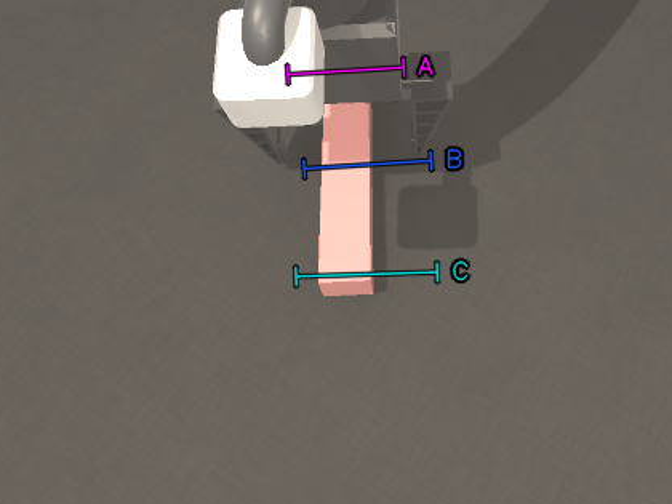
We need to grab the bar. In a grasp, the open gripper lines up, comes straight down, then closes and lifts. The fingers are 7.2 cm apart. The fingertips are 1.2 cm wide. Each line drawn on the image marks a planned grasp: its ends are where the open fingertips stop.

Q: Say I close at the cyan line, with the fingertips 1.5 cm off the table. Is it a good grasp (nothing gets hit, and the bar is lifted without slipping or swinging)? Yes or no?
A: Yes
